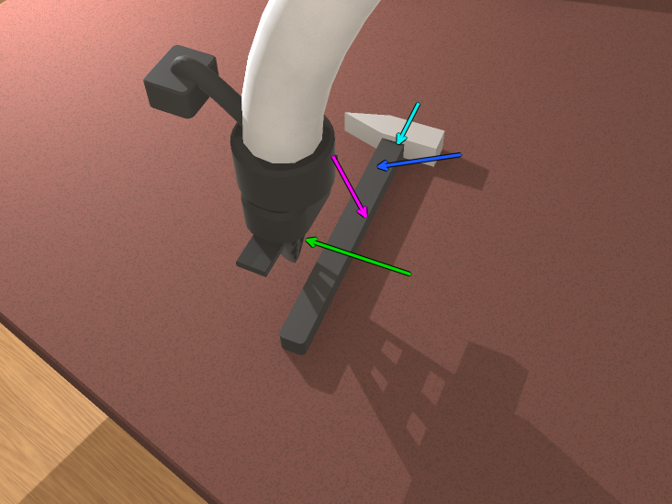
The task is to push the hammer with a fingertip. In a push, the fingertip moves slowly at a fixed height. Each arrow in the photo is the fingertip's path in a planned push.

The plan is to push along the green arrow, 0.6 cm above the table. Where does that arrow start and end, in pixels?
From (409, 273) to (307, 240)

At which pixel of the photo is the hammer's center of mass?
(393, 150)

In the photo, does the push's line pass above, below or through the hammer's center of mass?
Below it

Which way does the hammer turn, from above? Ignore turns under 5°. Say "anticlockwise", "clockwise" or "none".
clockwise
